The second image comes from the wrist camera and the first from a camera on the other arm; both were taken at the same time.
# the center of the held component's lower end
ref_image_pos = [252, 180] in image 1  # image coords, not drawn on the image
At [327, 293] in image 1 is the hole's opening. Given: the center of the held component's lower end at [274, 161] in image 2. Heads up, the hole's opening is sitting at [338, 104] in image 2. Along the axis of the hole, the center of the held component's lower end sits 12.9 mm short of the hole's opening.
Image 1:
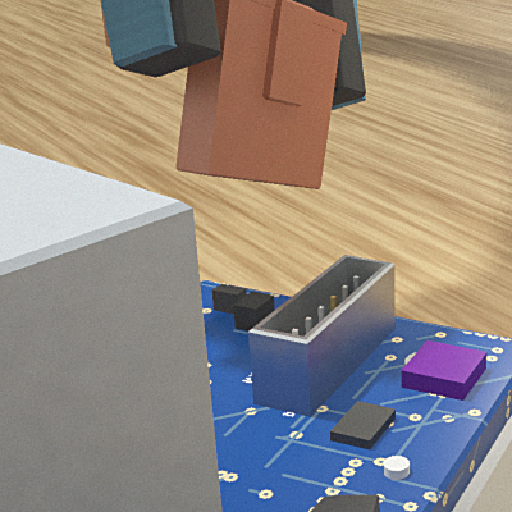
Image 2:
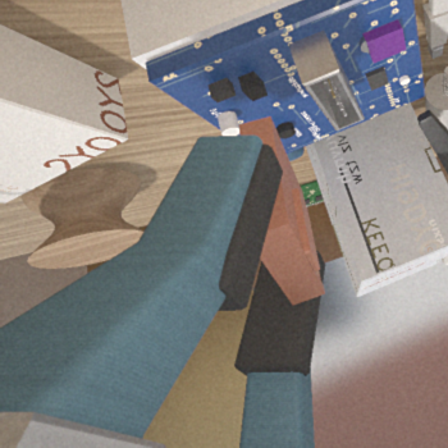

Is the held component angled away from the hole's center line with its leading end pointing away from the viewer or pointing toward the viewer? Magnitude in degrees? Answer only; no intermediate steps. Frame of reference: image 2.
Away, 20 deg
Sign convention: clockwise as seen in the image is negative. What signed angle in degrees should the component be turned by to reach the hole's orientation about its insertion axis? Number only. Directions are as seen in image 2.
10
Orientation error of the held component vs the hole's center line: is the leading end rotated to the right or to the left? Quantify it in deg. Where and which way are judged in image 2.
Right, 3 deg
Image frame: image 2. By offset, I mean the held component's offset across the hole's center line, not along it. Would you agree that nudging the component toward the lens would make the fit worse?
Yes
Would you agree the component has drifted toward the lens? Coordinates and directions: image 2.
Yes
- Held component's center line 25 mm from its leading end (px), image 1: [272, 27]
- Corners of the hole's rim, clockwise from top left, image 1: [259, 327], [346, 256], [385, 263], [303, 336]
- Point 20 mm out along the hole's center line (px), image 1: [322, 171]
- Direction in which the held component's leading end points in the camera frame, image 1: [-0.15, 0.98, 0.11]
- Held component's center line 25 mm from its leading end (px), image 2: [288, 251]
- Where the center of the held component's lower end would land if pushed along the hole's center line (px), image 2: [260, 116]
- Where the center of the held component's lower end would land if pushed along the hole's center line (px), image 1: [257, 252]
